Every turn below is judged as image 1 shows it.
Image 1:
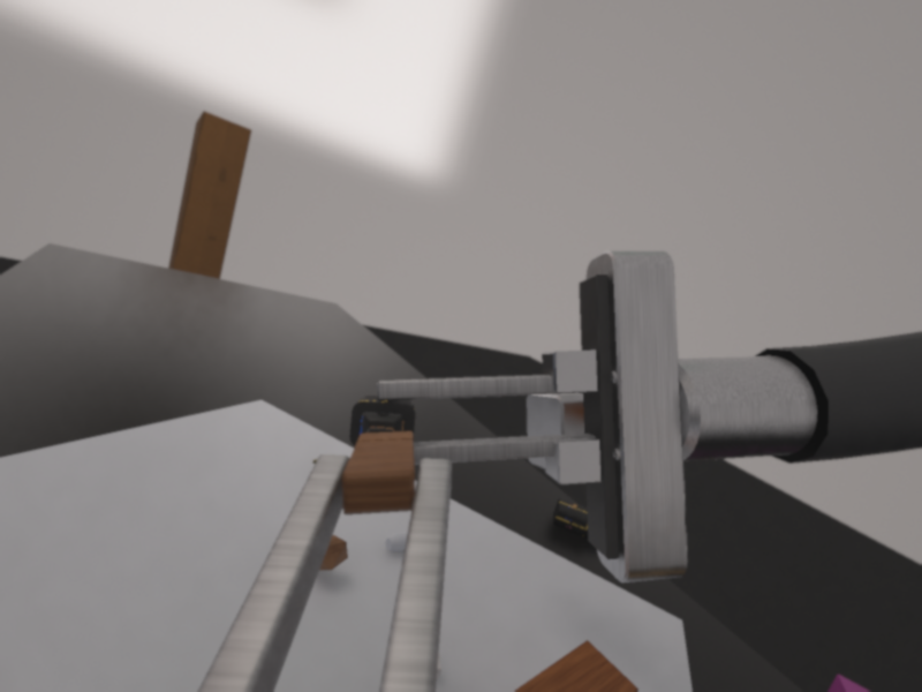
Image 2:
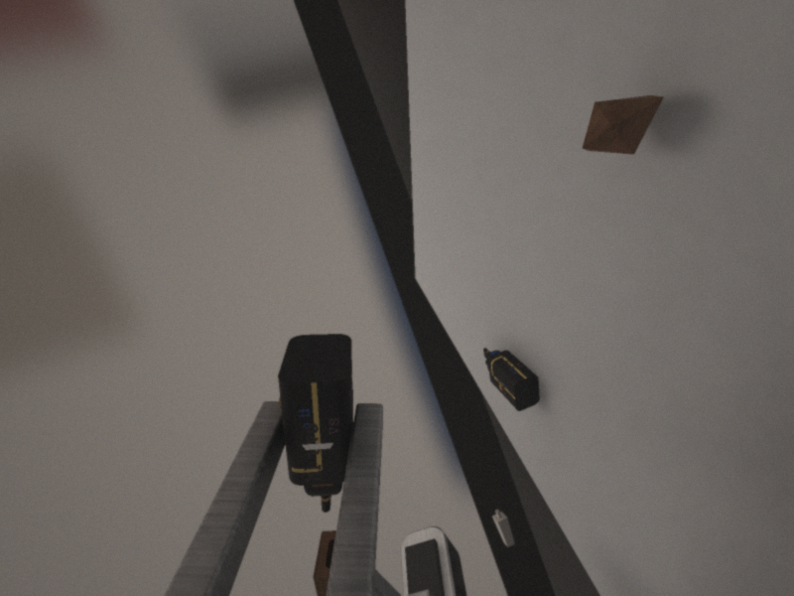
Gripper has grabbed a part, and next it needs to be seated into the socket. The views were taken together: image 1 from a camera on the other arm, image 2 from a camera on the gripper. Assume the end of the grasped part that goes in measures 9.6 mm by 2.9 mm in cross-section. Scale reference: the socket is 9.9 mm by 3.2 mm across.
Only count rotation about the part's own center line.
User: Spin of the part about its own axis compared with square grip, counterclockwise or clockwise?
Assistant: Clockwise
